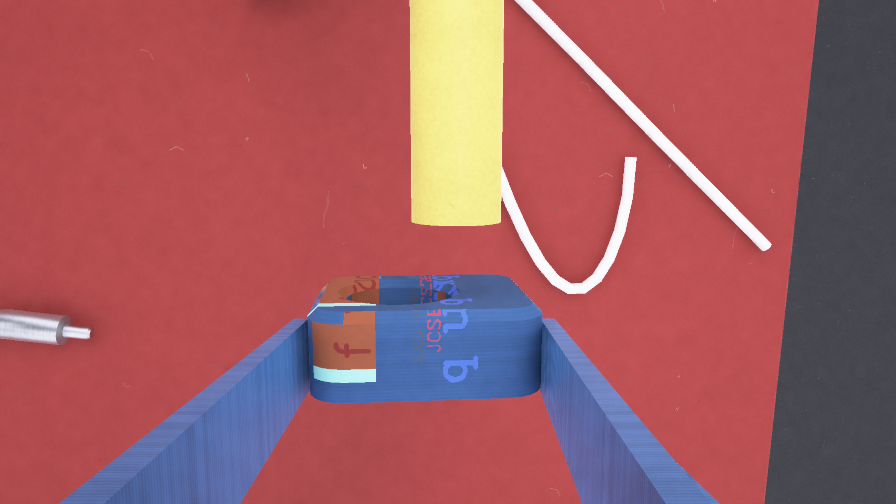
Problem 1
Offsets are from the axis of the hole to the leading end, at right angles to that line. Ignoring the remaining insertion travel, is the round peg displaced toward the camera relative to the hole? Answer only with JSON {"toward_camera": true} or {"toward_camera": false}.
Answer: {"toward_camera": true}
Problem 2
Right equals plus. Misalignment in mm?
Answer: 11 mm
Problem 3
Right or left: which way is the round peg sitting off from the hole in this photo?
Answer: right
